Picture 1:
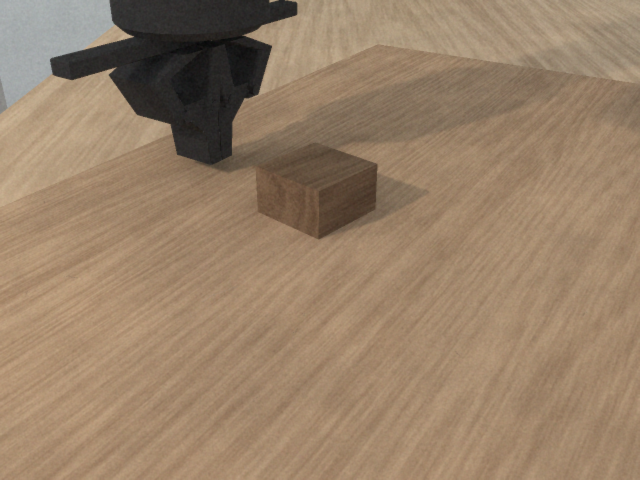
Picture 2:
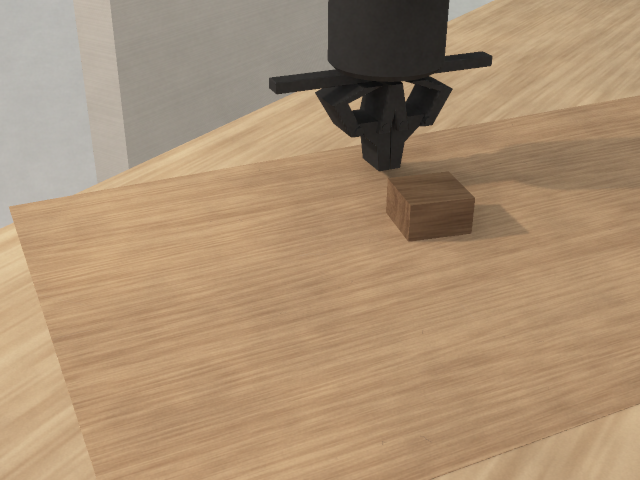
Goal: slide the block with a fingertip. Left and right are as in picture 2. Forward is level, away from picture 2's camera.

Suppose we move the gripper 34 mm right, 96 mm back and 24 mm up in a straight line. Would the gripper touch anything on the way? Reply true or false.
true
